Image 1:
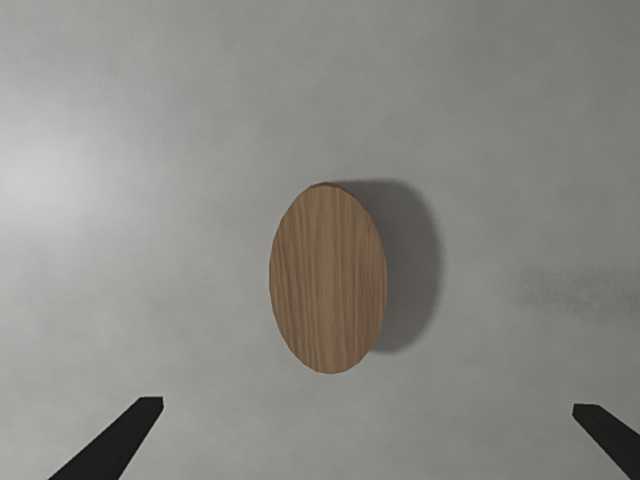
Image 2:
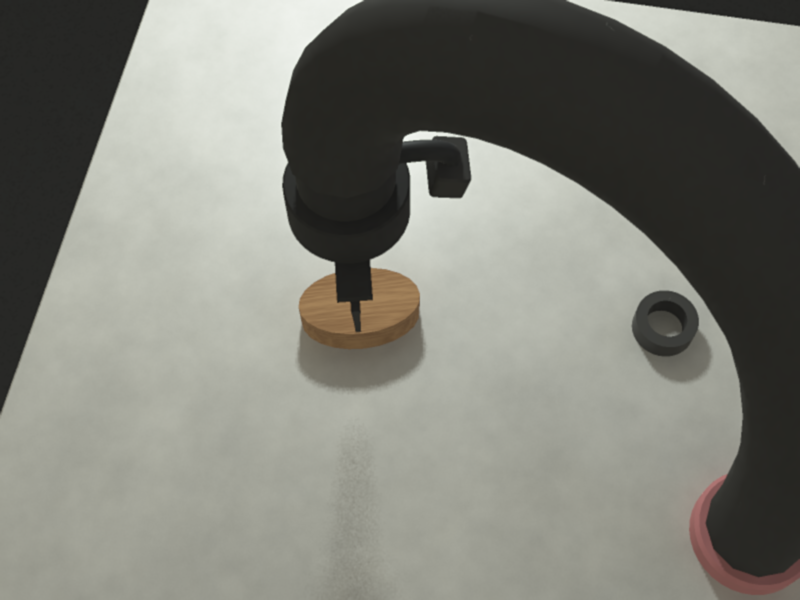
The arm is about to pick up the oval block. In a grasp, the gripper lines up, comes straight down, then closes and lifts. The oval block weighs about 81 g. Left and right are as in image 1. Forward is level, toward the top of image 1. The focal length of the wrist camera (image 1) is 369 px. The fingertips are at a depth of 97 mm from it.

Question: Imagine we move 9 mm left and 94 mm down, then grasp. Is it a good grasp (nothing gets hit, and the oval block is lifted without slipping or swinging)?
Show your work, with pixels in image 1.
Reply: Open fingertips: (225, 283) and (435, 285)
Their height above the table: 24 mm
Way in: clear.
The fingers overlap it by 6 mm from their tips.
Width at the pads: 58 mm
Once gripped, the pads press on it head-on.
Weight: about 81 g
Center of mass: (328, 276), 2 mm horizontally from the middle of where it's gripped
The pads can hold that.
Answer: Yes.
